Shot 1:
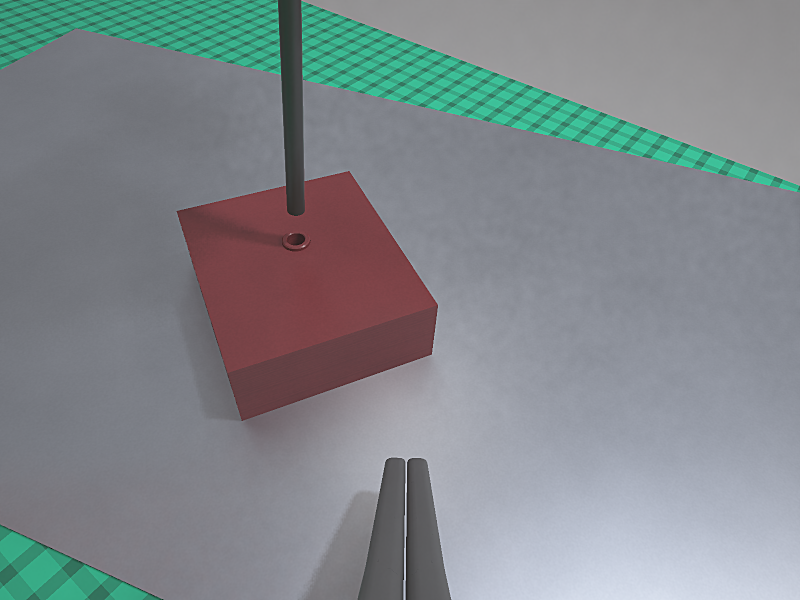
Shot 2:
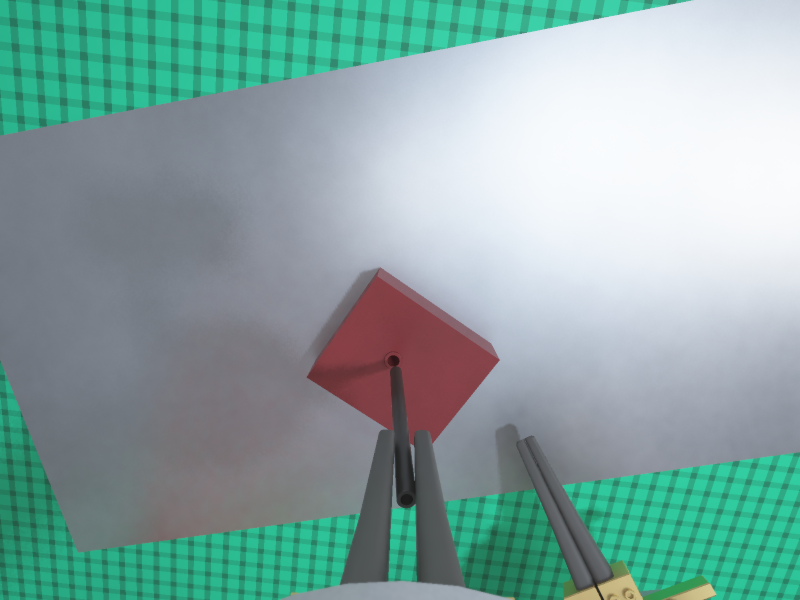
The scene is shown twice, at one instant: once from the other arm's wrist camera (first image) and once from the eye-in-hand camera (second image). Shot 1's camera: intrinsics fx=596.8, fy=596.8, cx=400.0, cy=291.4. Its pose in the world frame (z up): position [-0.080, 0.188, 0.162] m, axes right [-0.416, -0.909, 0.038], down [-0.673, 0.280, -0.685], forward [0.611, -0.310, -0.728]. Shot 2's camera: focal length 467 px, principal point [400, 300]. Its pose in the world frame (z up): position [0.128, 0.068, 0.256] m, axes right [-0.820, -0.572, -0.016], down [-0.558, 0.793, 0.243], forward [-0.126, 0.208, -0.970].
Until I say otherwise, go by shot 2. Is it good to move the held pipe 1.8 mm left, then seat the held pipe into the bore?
No. Tilt the held pipe's back end 3 degrees left and 2 degrees away from the camera, pivoting on its tip. Then make that move, and push it straight in.

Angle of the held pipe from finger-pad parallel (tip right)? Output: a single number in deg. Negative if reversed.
-3
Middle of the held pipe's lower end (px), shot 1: [295, 210]
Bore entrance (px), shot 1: [295, 238]
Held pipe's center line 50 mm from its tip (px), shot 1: [291, 71]
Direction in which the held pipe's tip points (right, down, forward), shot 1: [-0.10, 0.68, 0.72]
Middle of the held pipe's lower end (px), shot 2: [395, 371]
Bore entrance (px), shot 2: [393, 361]
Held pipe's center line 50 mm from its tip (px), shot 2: [399, 415]
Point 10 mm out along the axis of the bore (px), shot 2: [392, 368]
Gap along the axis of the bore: 14.2 mm
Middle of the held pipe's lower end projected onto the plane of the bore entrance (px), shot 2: [396, 361]
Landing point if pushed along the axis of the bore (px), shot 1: [299, 240]
